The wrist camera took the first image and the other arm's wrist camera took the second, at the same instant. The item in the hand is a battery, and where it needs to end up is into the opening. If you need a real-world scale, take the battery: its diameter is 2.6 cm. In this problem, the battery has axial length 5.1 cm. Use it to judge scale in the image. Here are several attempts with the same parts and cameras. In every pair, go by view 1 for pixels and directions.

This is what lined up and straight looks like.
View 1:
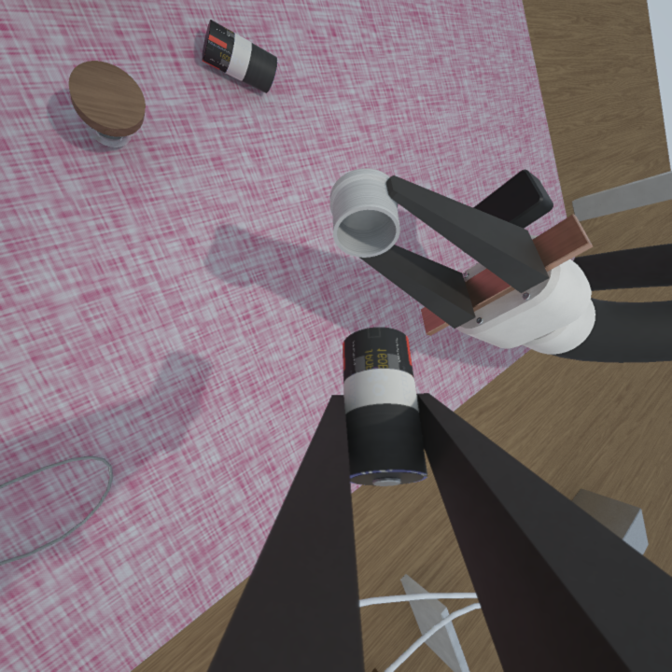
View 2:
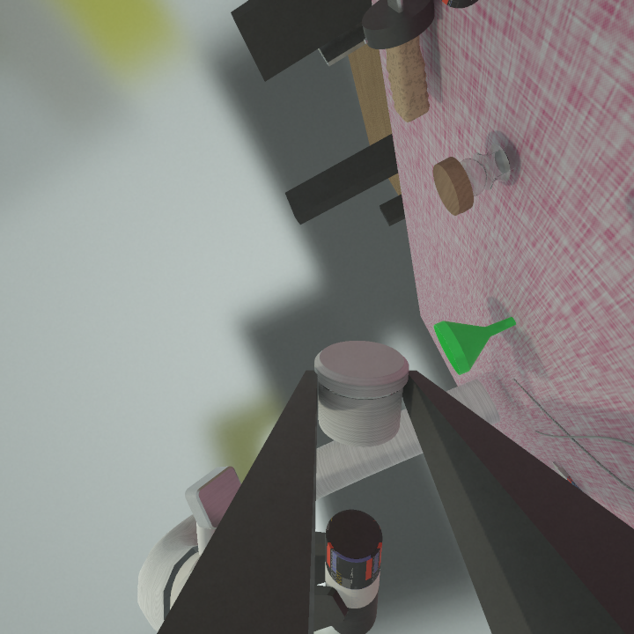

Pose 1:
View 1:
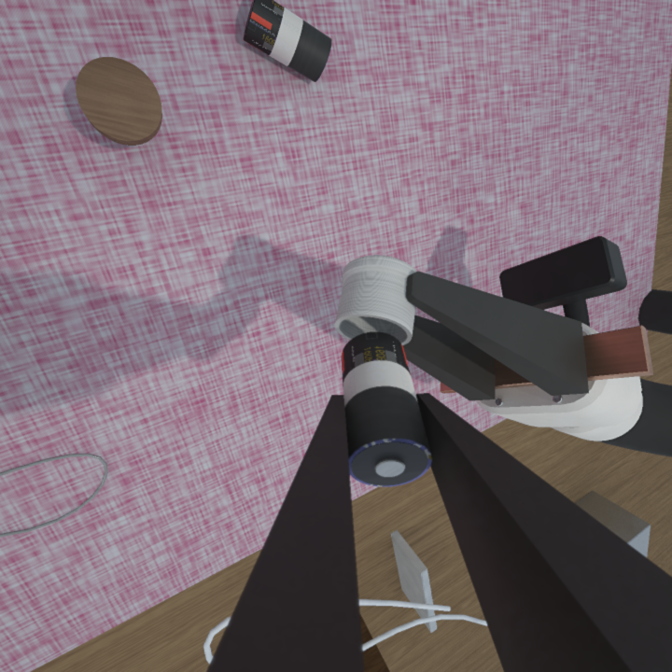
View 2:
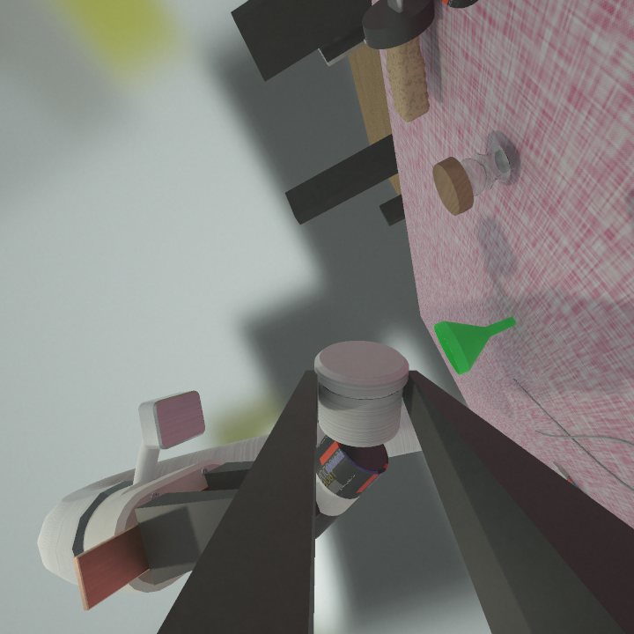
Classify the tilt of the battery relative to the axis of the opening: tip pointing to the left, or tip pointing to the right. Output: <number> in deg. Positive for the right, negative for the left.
-12
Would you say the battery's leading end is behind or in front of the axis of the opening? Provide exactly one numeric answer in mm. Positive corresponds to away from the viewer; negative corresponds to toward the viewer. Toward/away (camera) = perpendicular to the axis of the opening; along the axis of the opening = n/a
+3

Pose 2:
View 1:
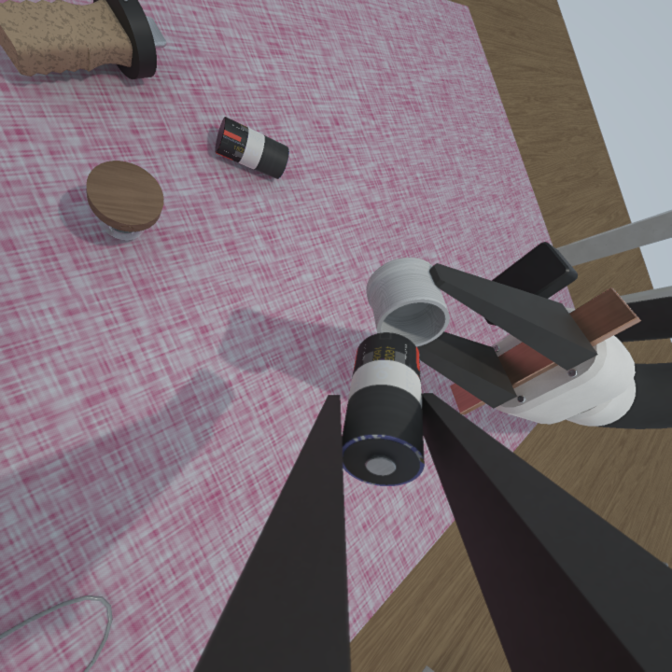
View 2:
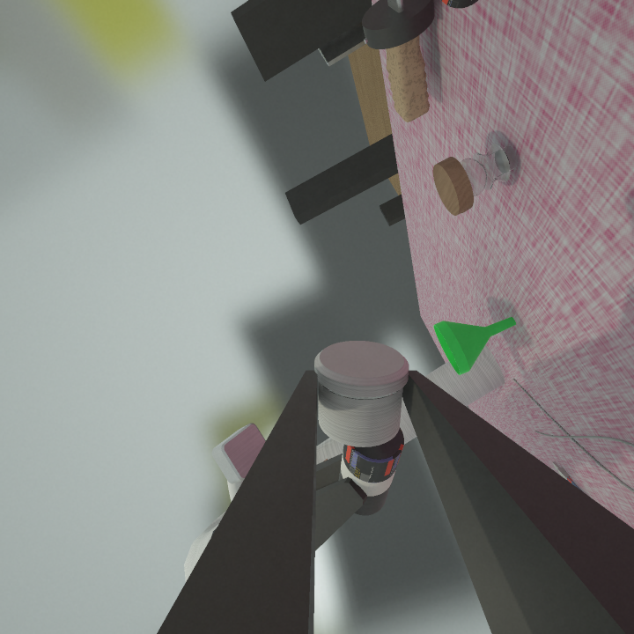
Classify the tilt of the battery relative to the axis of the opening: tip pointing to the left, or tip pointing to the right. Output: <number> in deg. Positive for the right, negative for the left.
+9

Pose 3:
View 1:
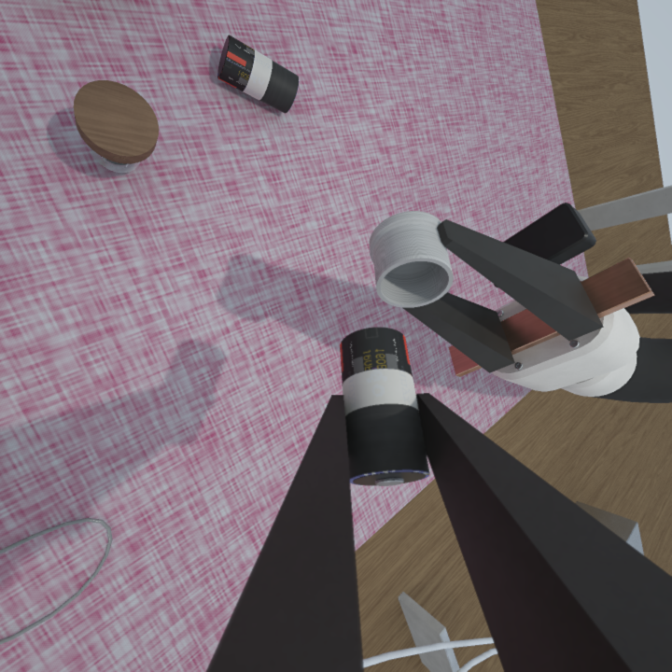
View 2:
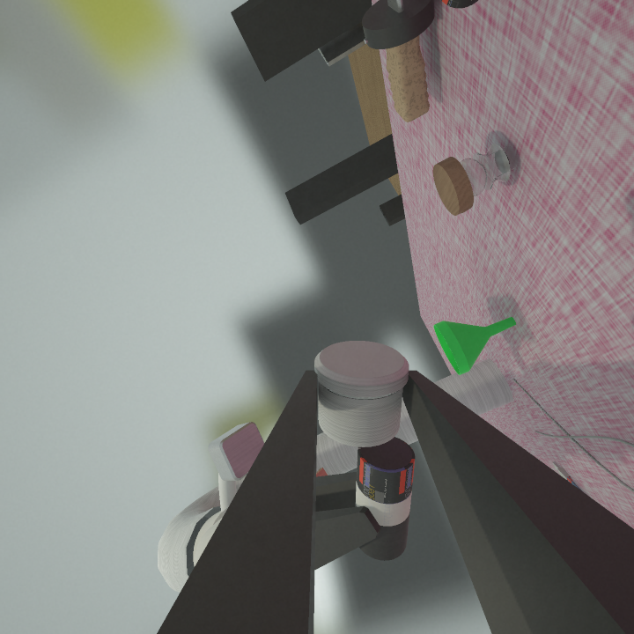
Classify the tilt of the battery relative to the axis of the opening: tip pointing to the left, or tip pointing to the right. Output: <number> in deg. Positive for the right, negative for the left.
-2

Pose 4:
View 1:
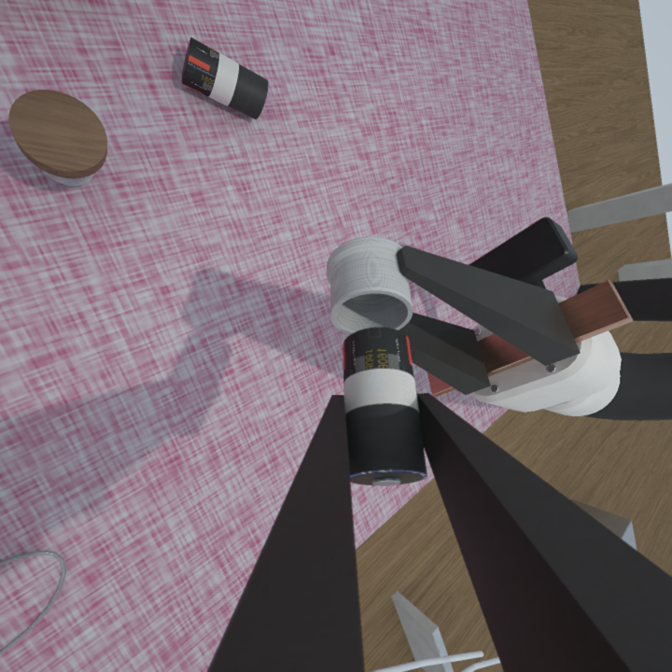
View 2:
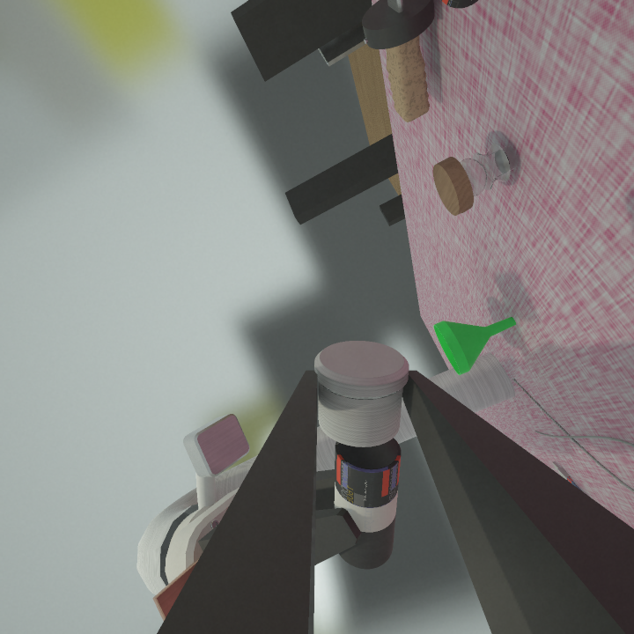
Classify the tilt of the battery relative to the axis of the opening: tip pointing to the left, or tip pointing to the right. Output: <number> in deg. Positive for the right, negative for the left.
0
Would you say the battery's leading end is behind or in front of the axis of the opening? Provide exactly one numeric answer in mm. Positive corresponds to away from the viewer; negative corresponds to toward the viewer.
+6

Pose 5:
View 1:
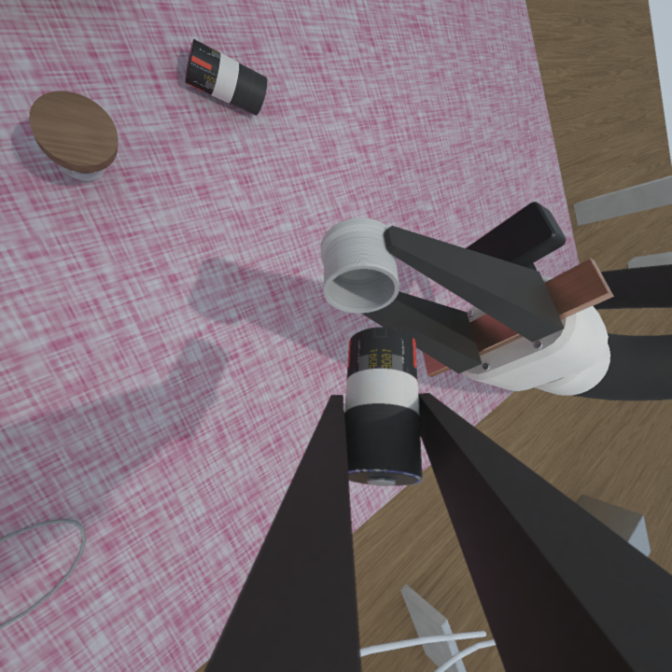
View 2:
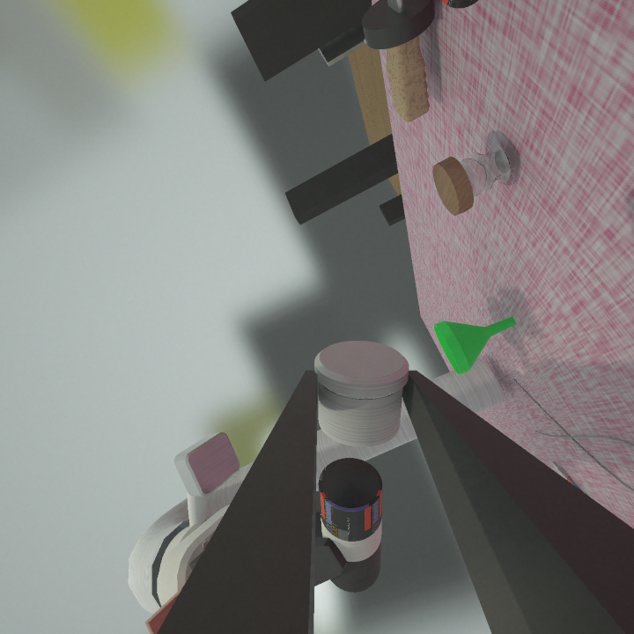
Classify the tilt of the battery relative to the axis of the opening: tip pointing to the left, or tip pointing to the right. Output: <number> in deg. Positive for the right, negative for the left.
+5
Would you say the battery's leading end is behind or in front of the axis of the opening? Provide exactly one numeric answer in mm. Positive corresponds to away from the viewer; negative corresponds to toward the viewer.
+2
